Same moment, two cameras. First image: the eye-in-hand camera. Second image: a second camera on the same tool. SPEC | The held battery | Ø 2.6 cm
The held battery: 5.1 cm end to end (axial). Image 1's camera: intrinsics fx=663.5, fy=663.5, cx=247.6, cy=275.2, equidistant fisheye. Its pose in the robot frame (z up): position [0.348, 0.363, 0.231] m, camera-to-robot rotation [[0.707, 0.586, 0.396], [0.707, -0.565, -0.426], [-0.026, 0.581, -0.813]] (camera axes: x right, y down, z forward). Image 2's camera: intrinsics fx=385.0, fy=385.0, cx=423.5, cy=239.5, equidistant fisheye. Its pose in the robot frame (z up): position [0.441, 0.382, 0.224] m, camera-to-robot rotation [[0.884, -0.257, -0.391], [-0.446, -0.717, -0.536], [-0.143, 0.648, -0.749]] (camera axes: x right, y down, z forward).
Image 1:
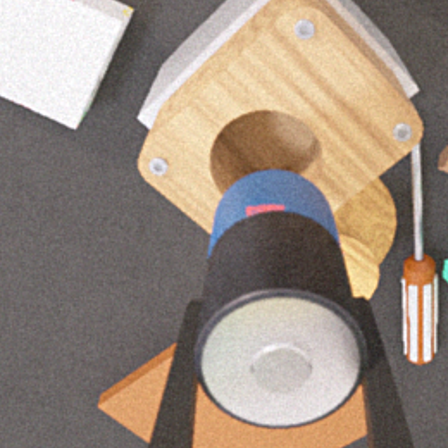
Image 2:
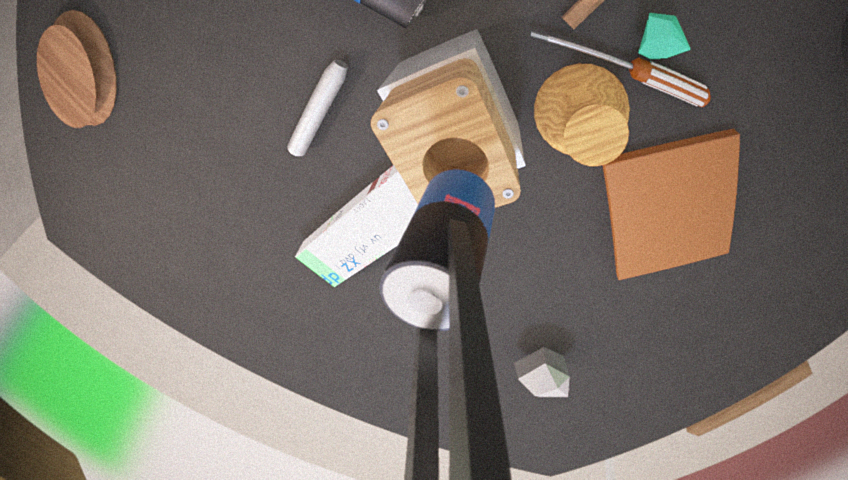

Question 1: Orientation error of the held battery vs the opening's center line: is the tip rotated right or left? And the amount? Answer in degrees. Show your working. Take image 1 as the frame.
Tip at (273, 226)
50 mm back along its center line: (281, 366)
If it were straight, that would be at (275, 395)
The difference has a component of 5.3 px right
At about 6.61 px/mm, that's 5.3 / 6.61 = 0.8 mm
Its rear end leans asin(0.8 / 50) = 1° that way, so its tip points left
Answer: Left, 1°
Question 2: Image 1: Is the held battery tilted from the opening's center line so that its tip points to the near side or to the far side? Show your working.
Tip at (273, 226)
50 mm back along its center line: (281, 366)
If it were straight, that would be at (275, 395)
The difference has a component of 28.0 px to the near side
At about 4.68 px/mm, that's 28.0 / 4.68 = 6.0 mm
Its rear end leans asin(6.0 / 50) = 7° that way, so its tip points to the far side
Answer: Far side
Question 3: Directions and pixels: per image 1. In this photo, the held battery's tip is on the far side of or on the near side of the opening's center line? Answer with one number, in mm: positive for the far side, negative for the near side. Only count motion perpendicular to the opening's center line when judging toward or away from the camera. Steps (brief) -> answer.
Image 1: tip at (273, 226), opening at (266, 163)
Image 2: tip at (459, 201), opening at (455, 167)
Let g be the gap along the axis, d the offset away from image 1's camera, and s the offset to the right in image 1
s ≈ 1.6 mm
In image 1 it looks 13.5 mm out along the axis: 0.44 g + 0.9 d - 0.01 s = 13.5
In image 2 it looks 3.3 mm across the axis (right is positive): 0.98 d + 0.21 s = 3.3
Solving: g = 24.5 mm, d = 3.0 mm
Answer: 3.0
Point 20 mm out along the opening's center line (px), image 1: (266, 202)
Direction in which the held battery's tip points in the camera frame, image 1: [0.01, -0.48, 0.88]
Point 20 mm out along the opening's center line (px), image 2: (451, 194)
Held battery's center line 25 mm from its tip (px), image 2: (445, 242)
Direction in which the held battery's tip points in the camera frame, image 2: [0.25, -0.59, 0.76]
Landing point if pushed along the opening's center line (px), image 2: (463, 167)
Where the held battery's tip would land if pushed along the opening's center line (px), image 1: (272, 174)
